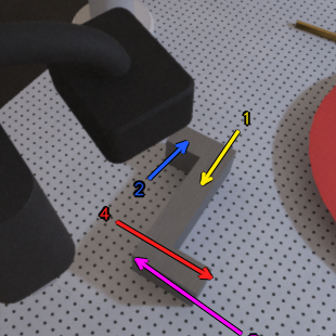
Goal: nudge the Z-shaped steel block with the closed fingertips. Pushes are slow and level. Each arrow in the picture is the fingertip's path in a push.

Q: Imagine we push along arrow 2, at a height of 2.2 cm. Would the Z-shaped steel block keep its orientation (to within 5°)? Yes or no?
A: No
